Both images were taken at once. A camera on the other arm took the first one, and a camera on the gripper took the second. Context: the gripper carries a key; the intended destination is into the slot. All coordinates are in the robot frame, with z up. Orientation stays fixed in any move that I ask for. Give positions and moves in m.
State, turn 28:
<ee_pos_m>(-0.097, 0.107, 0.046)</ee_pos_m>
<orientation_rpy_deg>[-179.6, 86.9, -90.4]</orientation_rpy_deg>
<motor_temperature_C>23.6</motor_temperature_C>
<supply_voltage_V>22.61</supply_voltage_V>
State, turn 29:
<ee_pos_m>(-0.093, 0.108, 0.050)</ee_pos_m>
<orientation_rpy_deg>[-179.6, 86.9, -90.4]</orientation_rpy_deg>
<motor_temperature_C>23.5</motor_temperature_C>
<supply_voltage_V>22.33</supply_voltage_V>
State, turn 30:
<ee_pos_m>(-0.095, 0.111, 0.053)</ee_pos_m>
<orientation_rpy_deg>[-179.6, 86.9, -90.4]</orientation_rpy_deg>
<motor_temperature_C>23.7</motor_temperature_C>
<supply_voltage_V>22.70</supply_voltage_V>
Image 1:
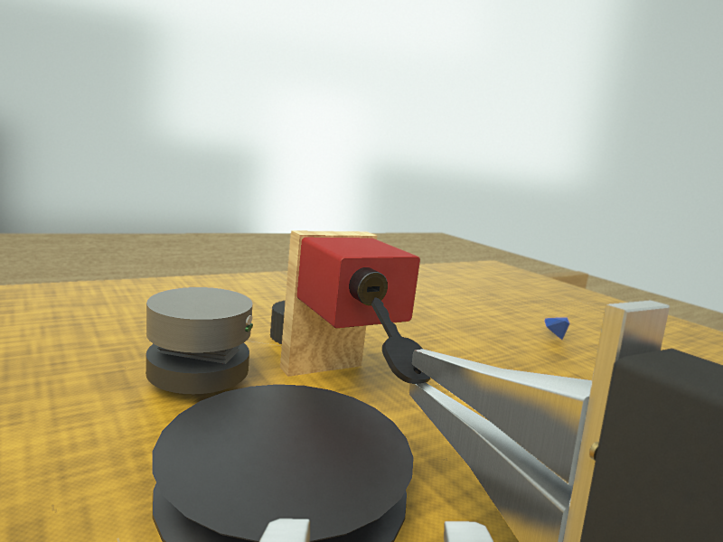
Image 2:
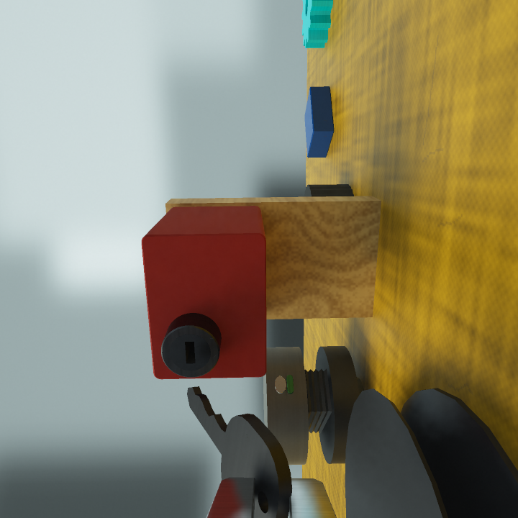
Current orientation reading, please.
[-179.6, 86.9, -90.4]
